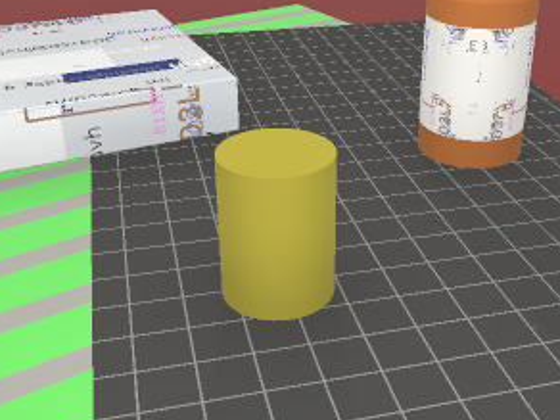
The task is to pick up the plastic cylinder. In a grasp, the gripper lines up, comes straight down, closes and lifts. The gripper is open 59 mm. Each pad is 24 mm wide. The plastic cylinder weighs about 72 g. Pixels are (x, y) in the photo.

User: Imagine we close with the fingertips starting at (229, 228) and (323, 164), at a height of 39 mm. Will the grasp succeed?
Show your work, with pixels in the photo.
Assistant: Way in: clear.
The fingers overlap it by 17 mm from their tips.
Width at the pads: 41 mm
Once gripped, the pads press on it head-on.
Weight: about 72 g
Center of mass: (277, 222), 0 mm horizontally from the middle of where it's gripped
The pads can hold that.
Answer: Yes.
